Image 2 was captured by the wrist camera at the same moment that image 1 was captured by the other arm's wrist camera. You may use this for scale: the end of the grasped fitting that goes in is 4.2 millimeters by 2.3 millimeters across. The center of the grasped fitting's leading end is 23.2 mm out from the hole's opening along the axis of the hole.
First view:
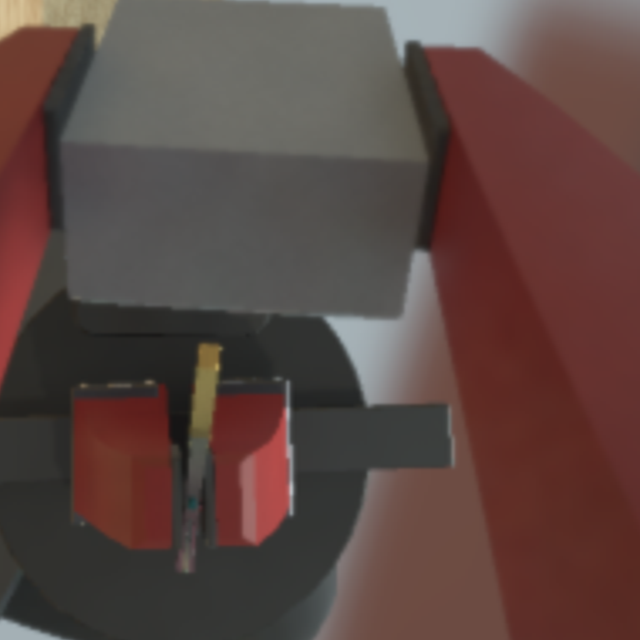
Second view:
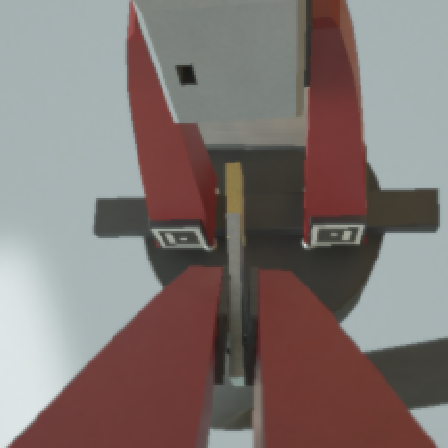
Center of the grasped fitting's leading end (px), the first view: (208, 356)
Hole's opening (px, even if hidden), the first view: (320, 222)
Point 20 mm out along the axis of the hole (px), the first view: (303, 380)
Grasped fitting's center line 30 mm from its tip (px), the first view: (189, 526)
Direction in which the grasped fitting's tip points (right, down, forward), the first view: [0.08, -0.84, -0.53]
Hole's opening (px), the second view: (186, 75)
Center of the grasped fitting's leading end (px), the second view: (234, 170)
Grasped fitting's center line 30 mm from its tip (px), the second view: (238, 350)
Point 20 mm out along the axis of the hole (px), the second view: (180, 174)
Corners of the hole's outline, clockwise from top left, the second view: (176, 66), (192, 65), (196, 83), (181, 84)
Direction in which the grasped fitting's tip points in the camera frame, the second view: [-0.01, -0.97, 0.25]
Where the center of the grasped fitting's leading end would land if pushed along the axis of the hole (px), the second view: (239, 45)
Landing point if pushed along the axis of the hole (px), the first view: (216, 182)
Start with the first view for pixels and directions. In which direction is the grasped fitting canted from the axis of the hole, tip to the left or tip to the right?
Right
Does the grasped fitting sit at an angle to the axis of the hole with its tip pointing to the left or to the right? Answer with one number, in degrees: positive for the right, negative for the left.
3
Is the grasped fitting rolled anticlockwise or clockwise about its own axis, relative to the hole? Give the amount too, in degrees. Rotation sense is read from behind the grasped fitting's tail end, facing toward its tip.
Unclear from this view: probably between 5 degrees clockwise and 23 degrees anticlockwise. A closer look or another angle would help.
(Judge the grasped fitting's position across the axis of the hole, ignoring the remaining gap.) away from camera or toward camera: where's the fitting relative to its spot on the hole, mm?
away from camera, 6.1 mm
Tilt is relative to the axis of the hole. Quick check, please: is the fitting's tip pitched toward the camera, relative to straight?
Yes
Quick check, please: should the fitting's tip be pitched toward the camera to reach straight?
No
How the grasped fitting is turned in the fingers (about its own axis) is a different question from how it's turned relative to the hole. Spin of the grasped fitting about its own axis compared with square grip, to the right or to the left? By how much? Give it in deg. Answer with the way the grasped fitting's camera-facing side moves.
Can't tell exactly from this view: probably between 29 degrees left and 2 degrees left. A closer look or another angle would help.
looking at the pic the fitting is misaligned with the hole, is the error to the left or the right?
to the left
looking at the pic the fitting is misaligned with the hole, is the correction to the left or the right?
to the right
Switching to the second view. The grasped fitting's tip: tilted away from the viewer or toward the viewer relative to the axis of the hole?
Away
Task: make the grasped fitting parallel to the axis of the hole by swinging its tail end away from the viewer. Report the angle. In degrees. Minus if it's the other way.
3
